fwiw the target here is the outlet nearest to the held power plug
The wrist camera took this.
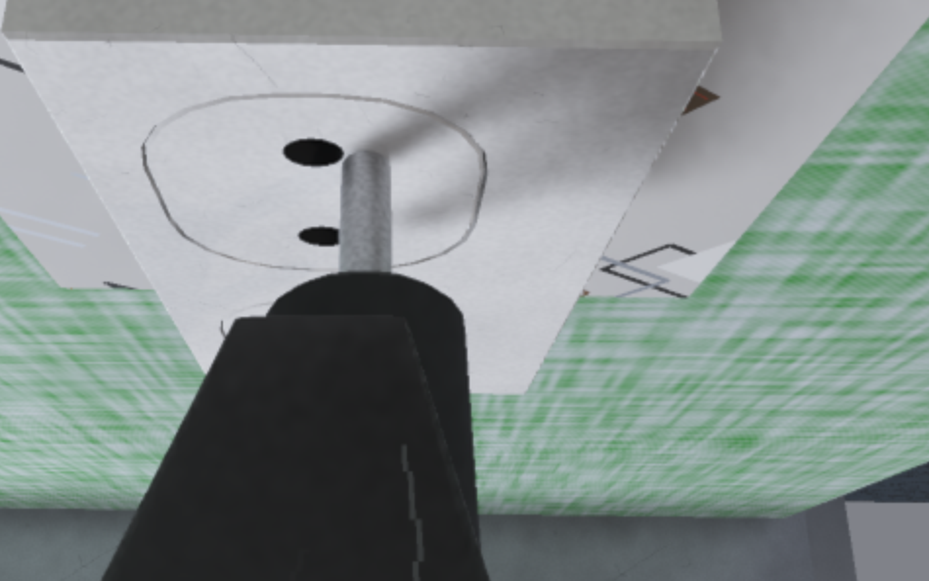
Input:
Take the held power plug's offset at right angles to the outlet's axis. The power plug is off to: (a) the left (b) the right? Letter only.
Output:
b

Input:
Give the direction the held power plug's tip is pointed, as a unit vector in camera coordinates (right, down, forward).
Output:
[0.00, -0.77, 0.63]

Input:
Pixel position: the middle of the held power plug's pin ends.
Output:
(366, 233)

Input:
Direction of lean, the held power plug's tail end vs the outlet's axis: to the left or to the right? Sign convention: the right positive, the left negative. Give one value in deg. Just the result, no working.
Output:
0

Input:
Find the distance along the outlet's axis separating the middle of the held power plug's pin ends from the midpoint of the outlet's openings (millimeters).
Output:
3.4

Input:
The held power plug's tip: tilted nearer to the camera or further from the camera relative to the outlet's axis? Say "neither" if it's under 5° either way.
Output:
further

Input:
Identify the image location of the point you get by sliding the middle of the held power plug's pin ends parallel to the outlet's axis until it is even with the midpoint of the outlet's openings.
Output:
(367, 200)

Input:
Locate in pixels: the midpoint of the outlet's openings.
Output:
(318, 198)

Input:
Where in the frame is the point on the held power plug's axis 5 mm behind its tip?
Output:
(366, 274)

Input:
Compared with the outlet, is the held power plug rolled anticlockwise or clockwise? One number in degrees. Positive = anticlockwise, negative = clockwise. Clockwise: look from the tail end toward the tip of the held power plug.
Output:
0
